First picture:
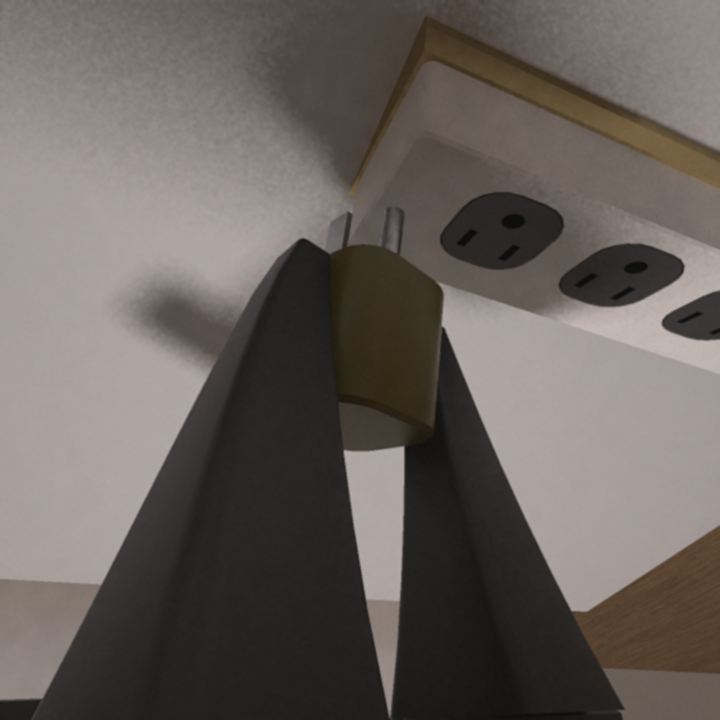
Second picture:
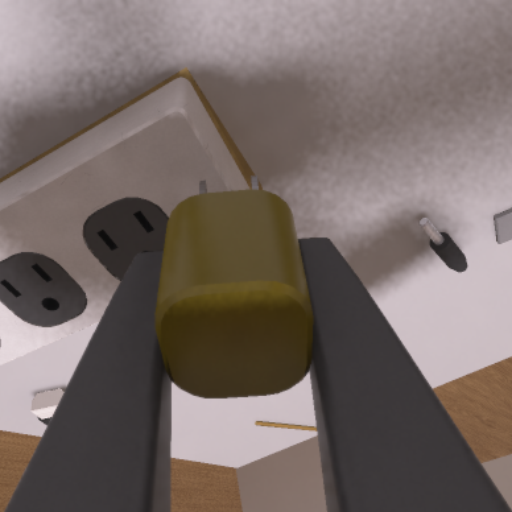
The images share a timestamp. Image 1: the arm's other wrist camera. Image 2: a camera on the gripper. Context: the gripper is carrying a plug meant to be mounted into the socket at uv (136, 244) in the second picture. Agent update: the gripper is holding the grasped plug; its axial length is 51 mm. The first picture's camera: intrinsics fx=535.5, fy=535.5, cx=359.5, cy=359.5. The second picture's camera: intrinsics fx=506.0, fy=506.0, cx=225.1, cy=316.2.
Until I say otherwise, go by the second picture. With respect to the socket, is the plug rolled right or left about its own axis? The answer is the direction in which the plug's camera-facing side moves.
right
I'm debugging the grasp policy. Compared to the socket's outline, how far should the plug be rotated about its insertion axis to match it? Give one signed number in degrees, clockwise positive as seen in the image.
-23°
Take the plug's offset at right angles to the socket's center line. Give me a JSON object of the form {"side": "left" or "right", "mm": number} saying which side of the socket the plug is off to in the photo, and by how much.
{"side": "right", "mm": 25}
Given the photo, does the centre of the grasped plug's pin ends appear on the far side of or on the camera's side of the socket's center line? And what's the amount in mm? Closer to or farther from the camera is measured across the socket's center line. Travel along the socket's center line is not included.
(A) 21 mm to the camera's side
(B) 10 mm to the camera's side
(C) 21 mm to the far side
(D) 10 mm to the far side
A
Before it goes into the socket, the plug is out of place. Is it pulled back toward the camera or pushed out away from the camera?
Pulled back
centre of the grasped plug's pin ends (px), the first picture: [376, 222]
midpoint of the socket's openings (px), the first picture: [499, 234]
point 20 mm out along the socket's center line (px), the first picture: [497, 303]
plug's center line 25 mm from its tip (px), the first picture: [362, 315]
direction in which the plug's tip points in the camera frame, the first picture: [0.13, -0.90, 0.41]
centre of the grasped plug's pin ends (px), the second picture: [231, 206]
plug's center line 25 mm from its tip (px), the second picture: [233, 265]
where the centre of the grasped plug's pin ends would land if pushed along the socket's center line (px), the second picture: [230, 191]
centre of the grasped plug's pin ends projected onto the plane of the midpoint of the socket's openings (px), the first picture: [379, 196]
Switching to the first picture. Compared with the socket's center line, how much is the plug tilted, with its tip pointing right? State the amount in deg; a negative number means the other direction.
0
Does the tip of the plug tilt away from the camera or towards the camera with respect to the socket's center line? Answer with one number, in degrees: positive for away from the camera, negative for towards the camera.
0
